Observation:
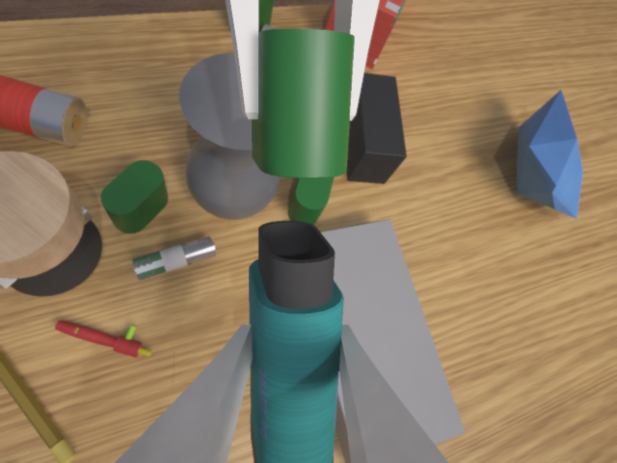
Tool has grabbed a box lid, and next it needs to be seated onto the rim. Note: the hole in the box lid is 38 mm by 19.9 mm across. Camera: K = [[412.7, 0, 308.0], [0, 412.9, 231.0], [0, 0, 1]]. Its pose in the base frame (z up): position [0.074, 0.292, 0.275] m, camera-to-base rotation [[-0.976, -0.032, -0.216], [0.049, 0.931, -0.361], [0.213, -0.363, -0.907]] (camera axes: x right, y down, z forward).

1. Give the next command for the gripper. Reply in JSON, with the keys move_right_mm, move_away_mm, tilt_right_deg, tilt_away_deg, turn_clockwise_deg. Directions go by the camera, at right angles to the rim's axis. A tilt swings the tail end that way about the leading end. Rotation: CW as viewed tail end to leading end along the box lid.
{"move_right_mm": 0.0, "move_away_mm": 0.0, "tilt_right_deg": 0, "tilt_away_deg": 0, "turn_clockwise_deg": 0}
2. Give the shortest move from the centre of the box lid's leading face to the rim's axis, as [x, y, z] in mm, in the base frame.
[0.0, 0.0, 0.0]
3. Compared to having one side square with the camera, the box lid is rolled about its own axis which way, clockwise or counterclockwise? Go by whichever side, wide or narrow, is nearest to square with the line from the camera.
Counterclockwise
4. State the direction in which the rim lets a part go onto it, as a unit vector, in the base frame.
[-0.07, 0.76, -0.64]
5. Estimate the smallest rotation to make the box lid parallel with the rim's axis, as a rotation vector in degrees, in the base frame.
[0, 0, 0]
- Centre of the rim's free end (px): [293, 238]
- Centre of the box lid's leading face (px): [295, 164]
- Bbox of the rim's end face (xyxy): [258, 220, 334, 263]
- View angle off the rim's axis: 70°
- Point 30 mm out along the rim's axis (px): [296, 138]
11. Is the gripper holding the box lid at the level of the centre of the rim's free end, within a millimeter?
No
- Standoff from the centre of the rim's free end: 23 mm
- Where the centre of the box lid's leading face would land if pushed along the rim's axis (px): [293, 238]
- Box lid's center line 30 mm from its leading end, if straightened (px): [298, 50]
